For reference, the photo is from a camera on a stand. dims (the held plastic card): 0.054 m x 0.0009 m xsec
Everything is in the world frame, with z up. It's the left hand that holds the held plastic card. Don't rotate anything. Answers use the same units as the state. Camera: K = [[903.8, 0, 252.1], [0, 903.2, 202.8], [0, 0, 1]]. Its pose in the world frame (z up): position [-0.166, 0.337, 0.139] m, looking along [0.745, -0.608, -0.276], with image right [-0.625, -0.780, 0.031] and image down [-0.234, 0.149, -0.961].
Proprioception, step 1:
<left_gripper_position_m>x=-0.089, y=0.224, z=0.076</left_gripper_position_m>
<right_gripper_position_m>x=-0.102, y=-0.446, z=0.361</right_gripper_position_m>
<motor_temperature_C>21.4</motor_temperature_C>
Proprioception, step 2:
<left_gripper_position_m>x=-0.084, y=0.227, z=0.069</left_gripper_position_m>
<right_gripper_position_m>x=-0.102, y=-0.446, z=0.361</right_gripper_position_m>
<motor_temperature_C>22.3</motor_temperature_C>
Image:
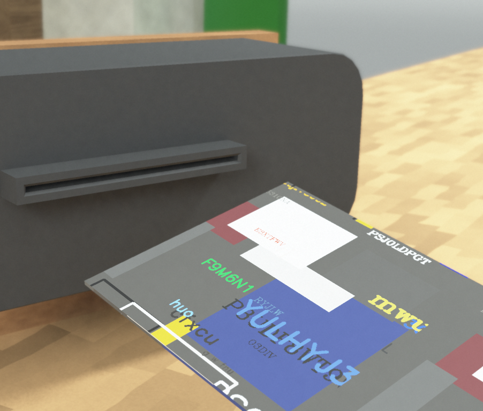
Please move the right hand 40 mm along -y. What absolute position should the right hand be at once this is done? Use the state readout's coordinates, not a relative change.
x=-0.102, y=-0.486, z=0.361
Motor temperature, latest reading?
22.3 C
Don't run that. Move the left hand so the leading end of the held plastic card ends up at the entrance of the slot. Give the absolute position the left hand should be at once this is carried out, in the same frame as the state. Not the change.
x=-0.066, y=0.229, z=0.077
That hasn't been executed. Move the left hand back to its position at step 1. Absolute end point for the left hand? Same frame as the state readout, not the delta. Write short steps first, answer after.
Now at x=-0.084, y=0.227, z=0.069
Move by x=-0.005, y=-0.003, z=0.007
x: -0.084 - 0.005 = -0.089
y: 0.227 - 0.003 = 0.224
z: 0.069 + 0.007 = 0.076
So: x=-0.089, y=0.224, z=0.076
